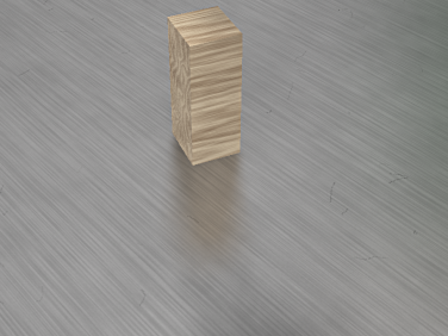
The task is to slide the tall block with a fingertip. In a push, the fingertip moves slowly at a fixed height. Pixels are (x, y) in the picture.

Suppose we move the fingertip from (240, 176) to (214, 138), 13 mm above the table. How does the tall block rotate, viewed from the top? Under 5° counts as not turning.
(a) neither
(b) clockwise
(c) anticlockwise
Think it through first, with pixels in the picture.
In the picture, it goes mostly up.
The center of mass is at (205, 87). Projected to the push's height, it's at (205, 125).
The push's line passes through the center of mass.
Pushing up, through the center of mass, slides it with almost no turn.
Answer: a
